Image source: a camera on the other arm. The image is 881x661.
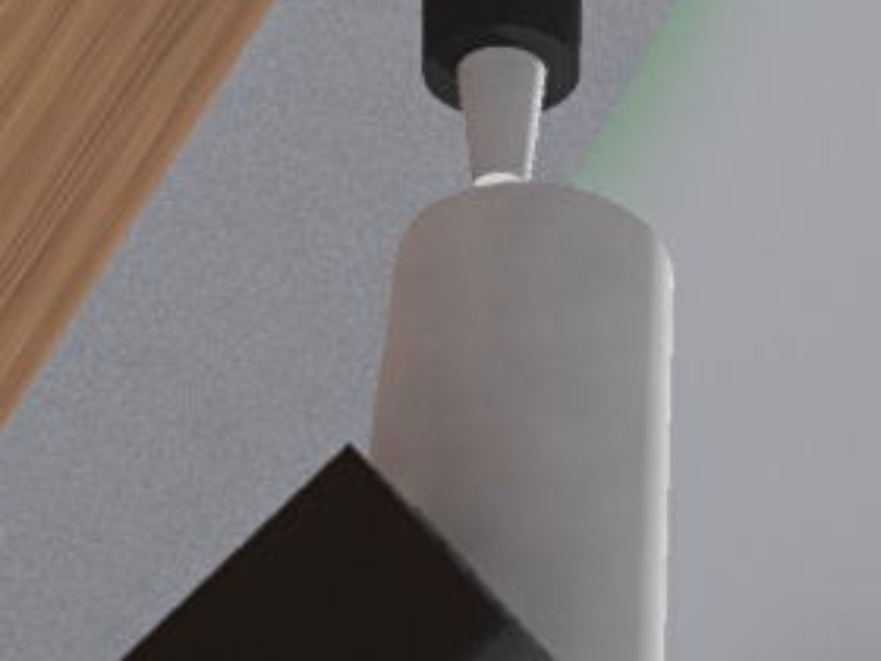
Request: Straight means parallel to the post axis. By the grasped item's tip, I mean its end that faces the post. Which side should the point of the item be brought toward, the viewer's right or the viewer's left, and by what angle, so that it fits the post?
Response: The viewer's left, 4.1°
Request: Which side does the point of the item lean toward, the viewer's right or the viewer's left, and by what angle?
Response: The viewer's right, 4.1°
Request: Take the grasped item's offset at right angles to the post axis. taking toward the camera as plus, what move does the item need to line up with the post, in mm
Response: -6 mm
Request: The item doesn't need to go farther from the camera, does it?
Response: Yes, it does.
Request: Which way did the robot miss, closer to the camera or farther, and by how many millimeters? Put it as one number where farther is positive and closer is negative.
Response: -6 mm
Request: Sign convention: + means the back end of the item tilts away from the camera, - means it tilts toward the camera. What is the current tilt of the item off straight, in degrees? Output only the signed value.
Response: -6.9
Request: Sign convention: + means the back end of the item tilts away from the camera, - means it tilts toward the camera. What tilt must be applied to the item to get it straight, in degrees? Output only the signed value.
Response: +6.9
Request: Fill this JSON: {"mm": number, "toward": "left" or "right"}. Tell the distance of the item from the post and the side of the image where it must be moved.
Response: {"mm": 2, "toward": "left"}
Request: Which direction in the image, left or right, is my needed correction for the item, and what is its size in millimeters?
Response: Left, 2 mm
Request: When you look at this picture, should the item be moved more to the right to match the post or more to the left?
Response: left
